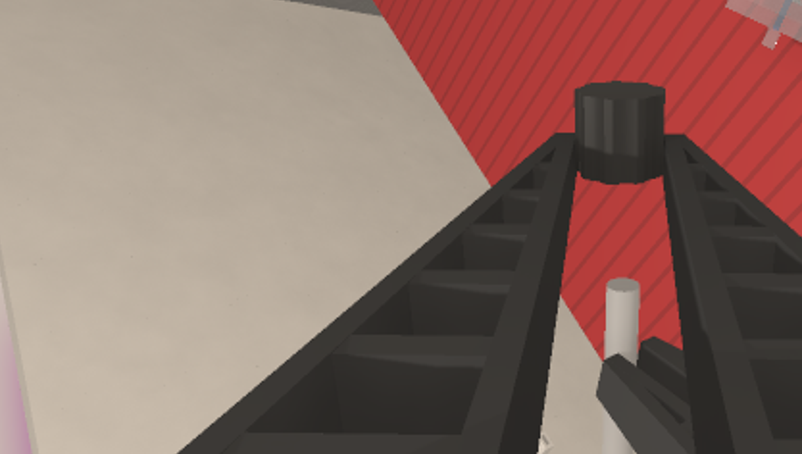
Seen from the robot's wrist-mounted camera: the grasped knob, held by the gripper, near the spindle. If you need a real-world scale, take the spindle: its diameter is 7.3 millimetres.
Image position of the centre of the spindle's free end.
[623, 284]
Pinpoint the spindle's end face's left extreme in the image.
[606, 284]
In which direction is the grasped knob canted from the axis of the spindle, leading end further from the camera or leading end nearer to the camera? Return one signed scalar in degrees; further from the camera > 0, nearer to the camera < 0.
3.1
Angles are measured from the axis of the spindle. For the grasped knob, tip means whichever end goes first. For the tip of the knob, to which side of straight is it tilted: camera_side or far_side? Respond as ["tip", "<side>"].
["tip", "far_side"]
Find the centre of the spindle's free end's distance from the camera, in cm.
15.9 cm
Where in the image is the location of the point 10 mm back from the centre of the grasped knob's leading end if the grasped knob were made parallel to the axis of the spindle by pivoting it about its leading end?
[621, 125]
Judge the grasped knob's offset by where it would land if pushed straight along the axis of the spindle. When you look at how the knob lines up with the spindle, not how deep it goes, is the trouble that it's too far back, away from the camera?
Yes
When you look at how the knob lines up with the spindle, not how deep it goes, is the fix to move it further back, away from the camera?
No
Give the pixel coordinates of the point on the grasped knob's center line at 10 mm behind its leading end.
[620, 126]
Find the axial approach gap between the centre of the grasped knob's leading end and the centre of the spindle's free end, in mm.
24.5 mm
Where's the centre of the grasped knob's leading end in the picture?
[620, 171]
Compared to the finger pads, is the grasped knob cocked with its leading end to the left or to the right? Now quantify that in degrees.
right, 0.2°
